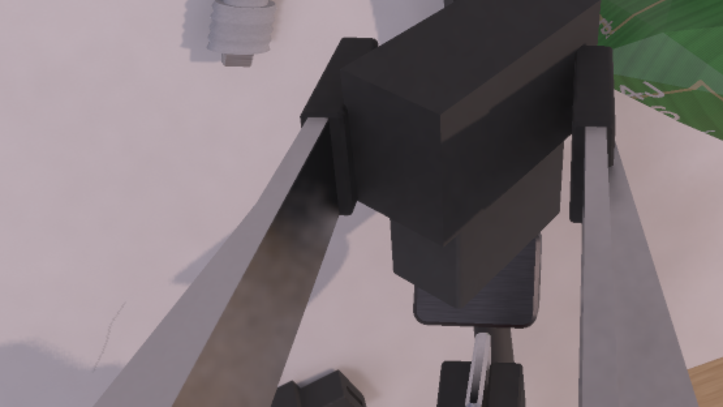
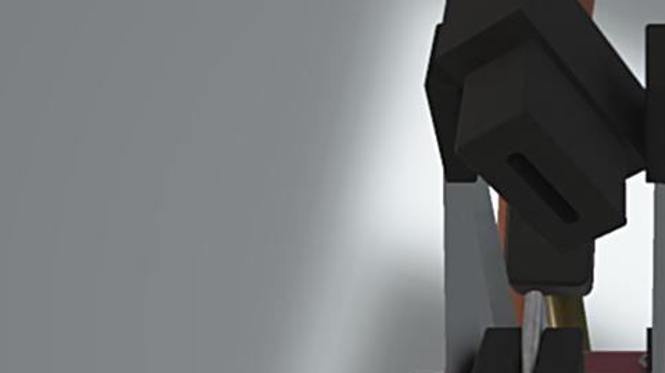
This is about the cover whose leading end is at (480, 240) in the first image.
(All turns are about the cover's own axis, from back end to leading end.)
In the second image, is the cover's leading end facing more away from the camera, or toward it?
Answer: Toward

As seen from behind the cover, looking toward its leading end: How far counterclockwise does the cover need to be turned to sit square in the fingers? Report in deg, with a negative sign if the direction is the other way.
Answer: 32

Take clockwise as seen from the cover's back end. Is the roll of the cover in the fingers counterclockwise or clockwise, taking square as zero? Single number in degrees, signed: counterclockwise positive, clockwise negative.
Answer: -32
